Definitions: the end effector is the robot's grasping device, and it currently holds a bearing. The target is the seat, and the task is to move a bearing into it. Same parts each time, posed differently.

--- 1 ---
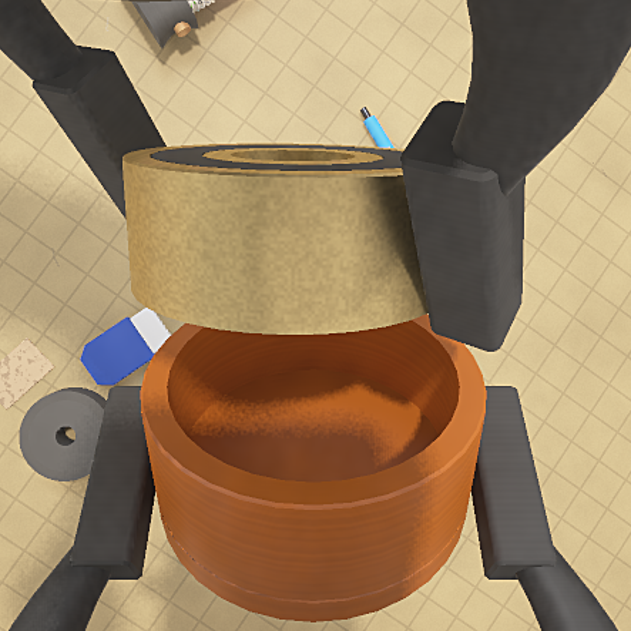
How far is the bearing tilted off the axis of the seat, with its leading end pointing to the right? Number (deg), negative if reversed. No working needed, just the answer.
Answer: -1
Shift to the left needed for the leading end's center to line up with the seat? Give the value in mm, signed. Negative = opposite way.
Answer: -3.1
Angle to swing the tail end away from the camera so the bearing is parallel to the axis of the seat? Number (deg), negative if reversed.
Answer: -14
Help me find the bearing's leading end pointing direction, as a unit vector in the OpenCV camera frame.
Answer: [-0.02, 0.96, 0.29]

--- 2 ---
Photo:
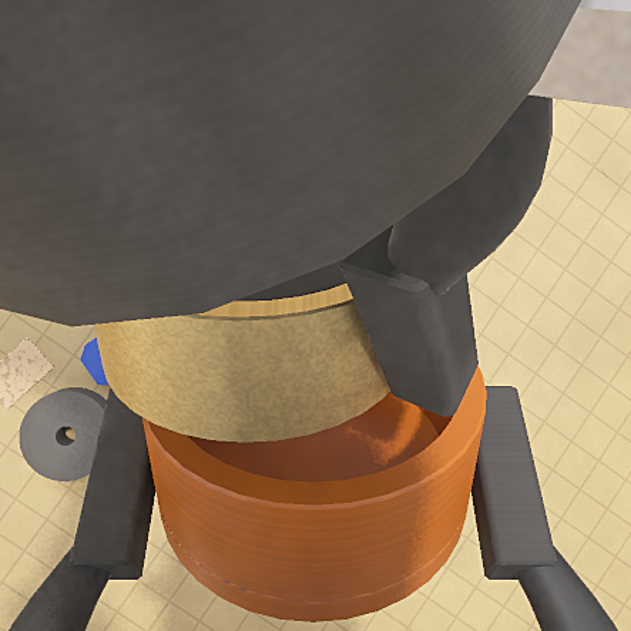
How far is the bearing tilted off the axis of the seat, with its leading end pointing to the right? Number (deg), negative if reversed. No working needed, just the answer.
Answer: 0
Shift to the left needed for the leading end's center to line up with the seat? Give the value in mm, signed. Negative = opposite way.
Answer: -8.2
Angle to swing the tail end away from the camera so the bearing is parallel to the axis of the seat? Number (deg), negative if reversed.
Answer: 0
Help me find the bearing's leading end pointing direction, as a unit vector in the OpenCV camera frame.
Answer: [-0.01, 0.86, 0.51]
